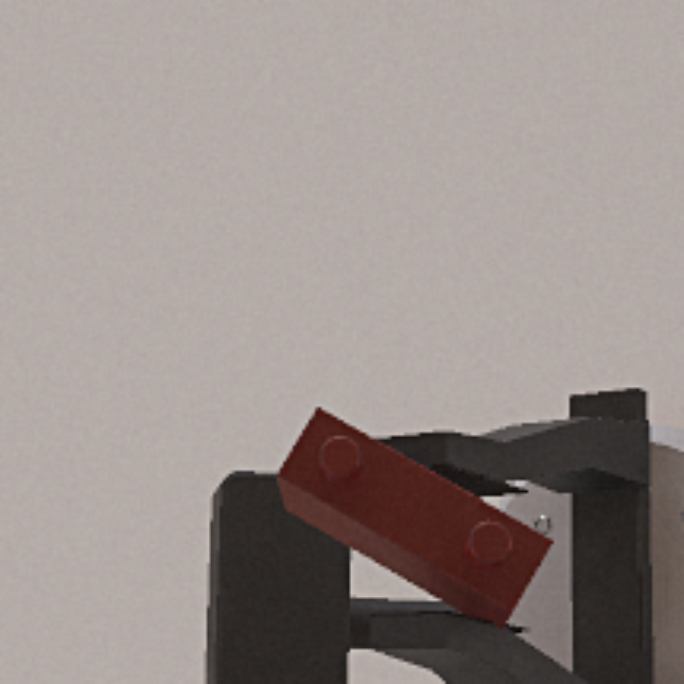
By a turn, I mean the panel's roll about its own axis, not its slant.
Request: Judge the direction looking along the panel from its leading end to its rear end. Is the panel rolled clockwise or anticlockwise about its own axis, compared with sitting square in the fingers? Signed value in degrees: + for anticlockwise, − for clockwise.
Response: -29

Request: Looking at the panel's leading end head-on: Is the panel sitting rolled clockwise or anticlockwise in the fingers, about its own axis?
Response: clockwise

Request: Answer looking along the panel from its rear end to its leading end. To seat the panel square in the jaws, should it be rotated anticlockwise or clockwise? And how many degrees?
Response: clockwise, 29 degrees

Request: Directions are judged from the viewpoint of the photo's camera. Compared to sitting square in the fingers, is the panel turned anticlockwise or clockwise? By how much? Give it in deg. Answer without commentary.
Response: clockwise, 29 degrees

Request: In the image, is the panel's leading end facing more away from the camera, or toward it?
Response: toward
